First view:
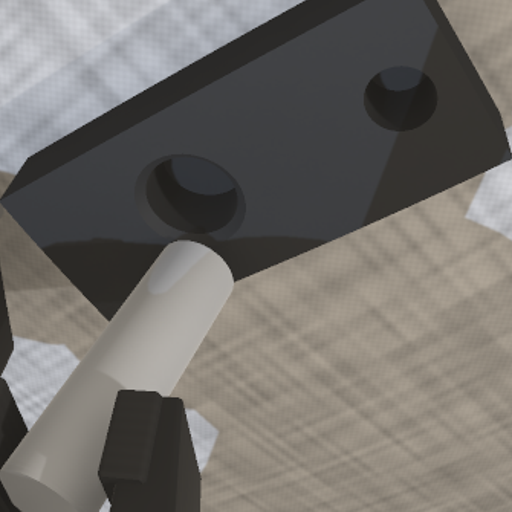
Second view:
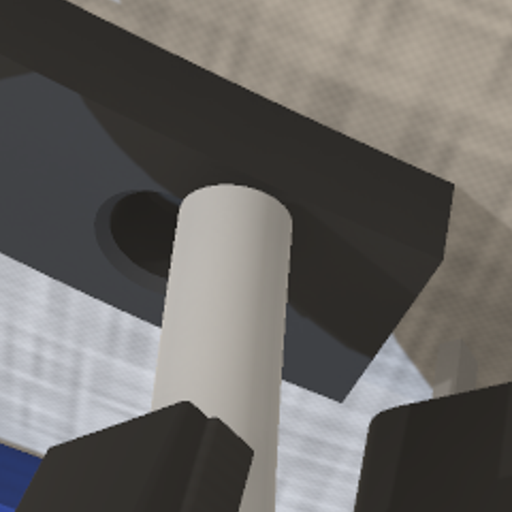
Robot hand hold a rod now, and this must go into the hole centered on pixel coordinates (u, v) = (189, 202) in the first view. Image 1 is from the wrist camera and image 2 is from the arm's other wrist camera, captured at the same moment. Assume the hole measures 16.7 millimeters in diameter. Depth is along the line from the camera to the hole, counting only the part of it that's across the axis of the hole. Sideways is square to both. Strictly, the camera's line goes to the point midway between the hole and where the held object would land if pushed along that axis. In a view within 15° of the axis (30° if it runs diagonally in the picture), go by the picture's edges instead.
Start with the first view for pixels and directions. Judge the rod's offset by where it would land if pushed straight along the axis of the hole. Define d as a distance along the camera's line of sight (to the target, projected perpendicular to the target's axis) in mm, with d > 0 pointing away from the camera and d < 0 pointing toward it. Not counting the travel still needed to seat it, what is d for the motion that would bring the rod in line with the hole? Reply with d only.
-13.8

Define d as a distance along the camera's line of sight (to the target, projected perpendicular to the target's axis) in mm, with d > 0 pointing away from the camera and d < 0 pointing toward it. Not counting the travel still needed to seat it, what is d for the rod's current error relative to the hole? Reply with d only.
13.8

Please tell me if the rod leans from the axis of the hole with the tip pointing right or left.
Right

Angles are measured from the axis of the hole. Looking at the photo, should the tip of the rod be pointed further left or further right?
It should be pointed further left.

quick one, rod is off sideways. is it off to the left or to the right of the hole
to the right
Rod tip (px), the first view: (196, 272)
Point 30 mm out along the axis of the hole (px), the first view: (149, 322)
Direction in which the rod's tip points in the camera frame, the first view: [0.28, -0.42, 0.86]
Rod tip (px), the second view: (235, 219)
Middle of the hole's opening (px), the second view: (162, 245)
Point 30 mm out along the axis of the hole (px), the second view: (91, 417)
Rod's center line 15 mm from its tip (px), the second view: (224, 320)
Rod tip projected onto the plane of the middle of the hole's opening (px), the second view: (239, 210)
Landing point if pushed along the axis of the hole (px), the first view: (198, 265)
